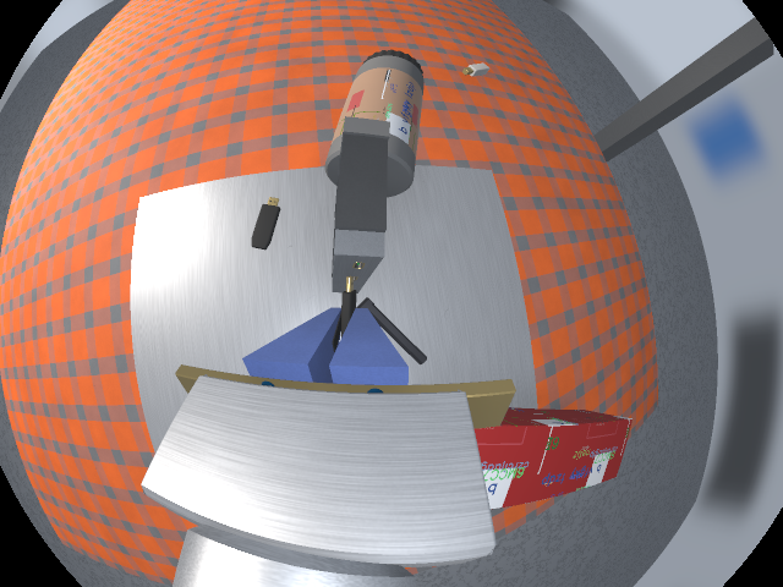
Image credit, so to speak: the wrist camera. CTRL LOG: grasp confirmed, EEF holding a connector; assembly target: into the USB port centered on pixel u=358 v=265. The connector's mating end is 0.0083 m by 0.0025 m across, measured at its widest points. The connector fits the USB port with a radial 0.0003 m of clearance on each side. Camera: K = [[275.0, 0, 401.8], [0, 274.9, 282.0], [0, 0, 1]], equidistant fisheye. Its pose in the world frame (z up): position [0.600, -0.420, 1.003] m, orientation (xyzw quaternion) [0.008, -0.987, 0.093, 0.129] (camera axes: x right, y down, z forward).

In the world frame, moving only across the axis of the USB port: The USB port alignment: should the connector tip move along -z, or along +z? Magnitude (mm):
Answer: +z, 17 mm
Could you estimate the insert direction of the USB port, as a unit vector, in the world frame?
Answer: [0.00, -1.00, 0.00]
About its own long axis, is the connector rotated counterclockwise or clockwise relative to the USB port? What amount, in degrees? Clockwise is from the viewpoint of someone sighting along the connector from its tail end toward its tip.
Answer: Hard to tell from this view: somewhere between 8 degrees clockwise and 25 degrees counterclockwise. A closer look or another angle would help.
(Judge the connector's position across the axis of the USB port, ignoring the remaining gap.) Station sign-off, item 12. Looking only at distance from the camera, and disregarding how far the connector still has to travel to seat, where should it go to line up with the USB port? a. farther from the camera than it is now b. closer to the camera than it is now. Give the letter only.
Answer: b
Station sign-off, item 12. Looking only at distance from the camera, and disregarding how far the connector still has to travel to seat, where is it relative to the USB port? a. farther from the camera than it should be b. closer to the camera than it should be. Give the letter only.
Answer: a
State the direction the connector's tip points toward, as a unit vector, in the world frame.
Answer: [0.01, -0.97, 0.26]
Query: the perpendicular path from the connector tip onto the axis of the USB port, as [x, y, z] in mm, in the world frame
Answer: [-2.2, 0.0, 17.3]
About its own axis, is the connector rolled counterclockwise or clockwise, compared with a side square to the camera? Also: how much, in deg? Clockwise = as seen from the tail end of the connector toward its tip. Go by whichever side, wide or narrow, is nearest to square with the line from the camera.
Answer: Hard to tell from this view: somewhere between 3 degrees clockwise and 31 degrees counterclockwise. A closer look or another angle would help.
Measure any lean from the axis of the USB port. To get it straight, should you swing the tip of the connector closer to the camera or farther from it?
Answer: farther
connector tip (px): (350, 276)
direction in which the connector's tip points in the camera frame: [0.05, -1.00, -0.07]
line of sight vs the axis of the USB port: 76 degrees
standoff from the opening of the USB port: 1 mm
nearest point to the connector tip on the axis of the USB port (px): (358, 268)
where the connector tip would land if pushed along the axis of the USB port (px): (350, 274)
